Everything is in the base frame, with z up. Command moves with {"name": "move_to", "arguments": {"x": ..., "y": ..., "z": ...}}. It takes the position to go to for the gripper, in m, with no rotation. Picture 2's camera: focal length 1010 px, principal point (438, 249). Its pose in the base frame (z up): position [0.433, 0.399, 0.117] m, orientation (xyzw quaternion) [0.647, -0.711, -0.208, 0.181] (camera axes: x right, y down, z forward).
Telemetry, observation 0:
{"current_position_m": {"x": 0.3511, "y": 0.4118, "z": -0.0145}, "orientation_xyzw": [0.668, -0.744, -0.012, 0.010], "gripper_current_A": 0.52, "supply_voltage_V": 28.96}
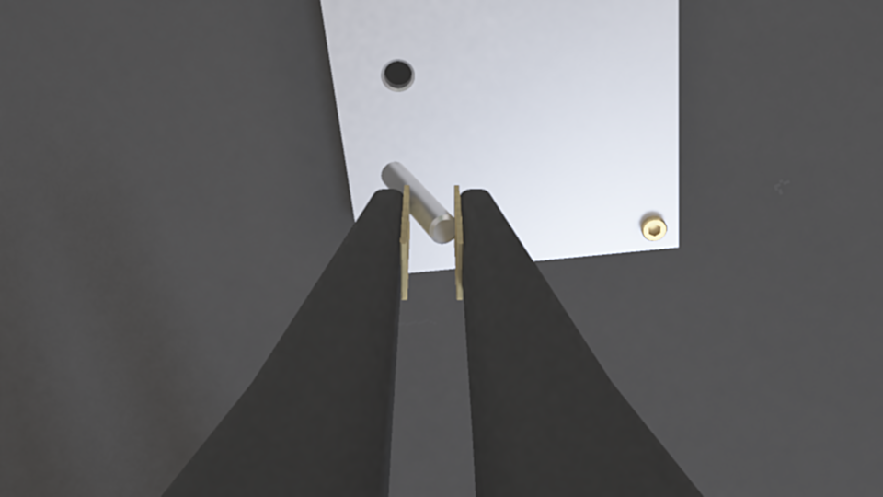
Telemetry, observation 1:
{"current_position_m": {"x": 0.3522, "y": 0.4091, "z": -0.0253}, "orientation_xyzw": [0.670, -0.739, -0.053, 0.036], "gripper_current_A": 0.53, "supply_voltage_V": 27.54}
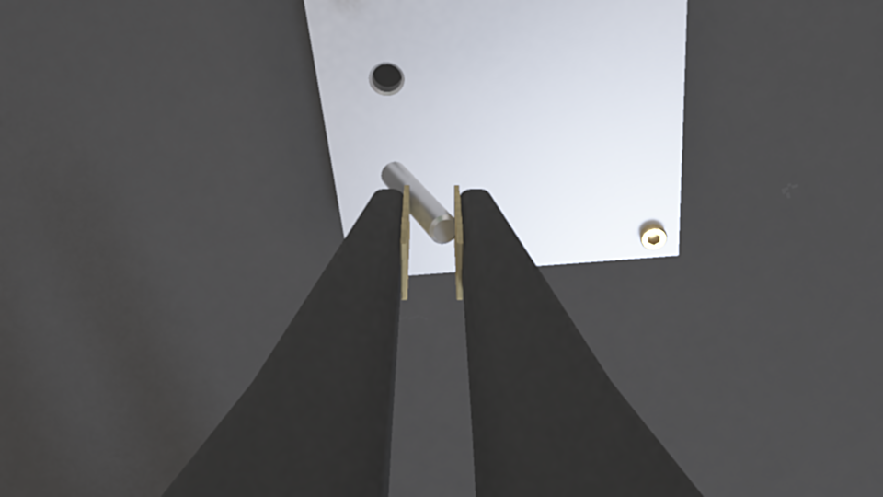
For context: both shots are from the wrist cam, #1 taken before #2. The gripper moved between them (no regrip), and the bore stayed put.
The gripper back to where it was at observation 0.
{"name": "move_to", "arguments": {"x": 0.3511, "y": 0.4118, "z": -0.0145}}
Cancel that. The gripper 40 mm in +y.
{"name": "move_to", "arguments": {"x": 0.3522, "y": 0.4491, "z": -0.0253}}
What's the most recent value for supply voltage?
27.54 V
